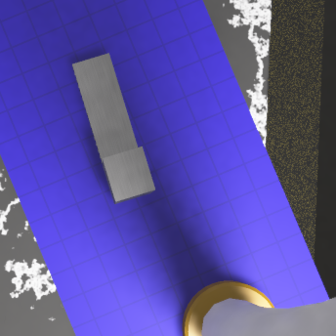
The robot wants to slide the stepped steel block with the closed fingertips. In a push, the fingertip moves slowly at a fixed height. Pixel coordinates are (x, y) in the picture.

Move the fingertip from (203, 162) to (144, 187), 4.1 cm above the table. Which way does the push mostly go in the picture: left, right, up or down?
left

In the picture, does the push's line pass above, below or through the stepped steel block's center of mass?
Below it

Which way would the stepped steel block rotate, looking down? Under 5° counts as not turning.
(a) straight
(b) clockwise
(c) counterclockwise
b
